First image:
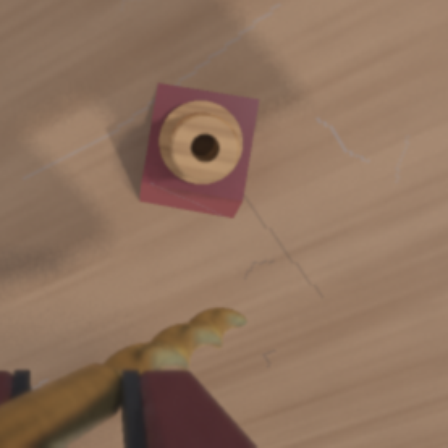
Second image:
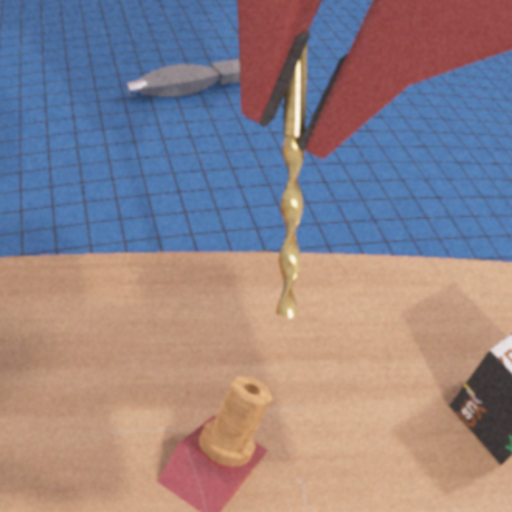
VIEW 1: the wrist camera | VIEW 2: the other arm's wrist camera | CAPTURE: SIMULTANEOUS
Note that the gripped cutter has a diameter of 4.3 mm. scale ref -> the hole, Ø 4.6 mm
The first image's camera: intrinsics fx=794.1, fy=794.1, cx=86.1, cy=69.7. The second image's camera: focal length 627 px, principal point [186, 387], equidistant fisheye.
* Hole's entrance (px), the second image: [252, 388]
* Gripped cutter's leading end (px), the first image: [229, 319]
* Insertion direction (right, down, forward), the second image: [-0.30, 0.77, 0.56]
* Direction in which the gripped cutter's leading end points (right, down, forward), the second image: [0.00, 0.92, 0.39]
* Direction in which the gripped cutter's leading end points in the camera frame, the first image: [0.45, 0.12, 0.89]
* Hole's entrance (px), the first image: [205, 147]
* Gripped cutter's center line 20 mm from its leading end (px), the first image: [169, 352]
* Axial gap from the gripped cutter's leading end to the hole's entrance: 31 mm

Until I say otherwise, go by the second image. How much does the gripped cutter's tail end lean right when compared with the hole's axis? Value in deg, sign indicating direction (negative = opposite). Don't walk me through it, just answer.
-20

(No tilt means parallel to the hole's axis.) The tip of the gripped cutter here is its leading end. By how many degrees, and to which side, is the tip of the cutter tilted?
20° to the right

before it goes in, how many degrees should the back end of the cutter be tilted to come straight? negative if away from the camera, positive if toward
+7°
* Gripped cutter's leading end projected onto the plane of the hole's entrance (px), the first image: [214, 266]
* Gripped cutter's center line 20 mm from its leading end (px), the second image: [291, 216]
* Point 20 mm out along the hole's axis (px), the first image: [211, 156]
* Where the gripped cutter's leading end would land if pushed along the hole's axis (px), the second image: [234, 427]
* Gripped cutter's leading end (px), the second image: [286, 315]

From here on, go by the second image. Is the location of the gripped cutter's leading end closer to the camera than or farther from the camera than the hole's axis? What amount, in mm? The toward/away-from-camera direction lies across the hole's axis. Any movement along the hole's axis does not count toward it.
19 mm closer
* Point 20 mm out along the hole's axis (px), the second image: [282, 323]
